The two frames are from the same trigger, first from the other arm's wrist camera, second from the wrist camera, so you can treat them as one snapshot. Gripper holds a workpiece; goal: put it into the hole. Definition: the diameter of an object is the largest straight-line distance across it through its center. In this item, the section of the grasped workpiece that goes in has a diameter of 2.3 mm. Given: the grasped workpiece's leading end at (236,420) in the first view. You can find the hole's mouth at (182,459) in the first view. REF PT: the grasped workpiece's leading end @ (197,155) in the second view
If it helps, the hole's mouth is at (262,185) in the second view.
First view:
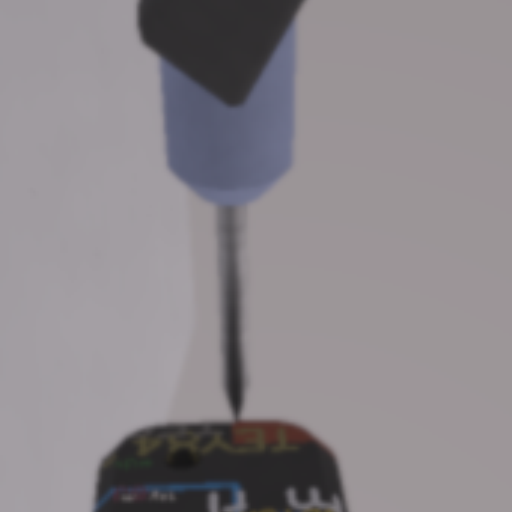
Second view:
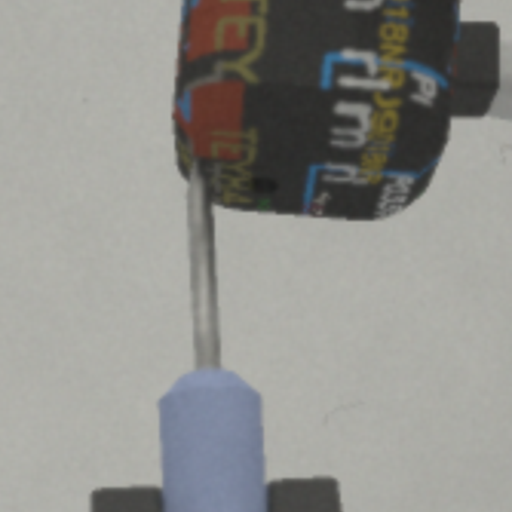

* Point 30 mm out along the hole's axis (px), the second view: (234,507)
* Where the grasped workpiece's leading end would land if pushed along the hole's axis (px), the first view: (236,422)
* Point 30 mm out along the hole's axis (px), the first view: (149,24)
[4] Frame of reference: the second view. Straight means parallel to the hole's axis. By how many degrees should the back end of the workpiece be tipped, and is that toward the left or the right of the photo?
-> 8°, toward the left.
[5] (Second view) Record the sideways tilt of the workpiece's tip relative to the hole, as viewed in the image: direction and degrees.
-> Left, 8°
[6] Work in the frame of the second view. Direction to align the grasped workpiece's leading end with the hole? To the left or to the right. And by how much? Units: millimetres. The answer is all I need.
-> 6.0 mm right
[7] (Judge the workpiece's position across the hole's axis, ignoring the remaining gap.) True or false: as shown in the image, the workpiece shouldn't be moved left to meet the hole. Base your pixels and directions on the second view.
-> True
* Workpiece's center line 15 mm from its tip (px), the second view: (206,325)
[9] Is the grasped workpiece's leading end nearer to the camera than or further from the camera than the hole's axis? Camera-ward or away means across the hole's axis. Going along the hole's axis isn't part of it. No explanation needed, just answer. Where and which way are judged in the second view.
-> Nearer
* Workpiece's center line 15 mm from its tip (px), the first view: (232,251)
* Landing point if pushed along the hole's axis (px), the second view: (197,154)
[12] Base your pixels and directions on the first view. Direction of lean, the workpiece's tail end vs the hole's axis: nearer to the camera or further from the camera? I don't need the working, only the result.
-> Nearer
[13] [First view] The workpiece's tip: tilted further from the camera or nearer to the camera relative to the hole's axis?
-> Further
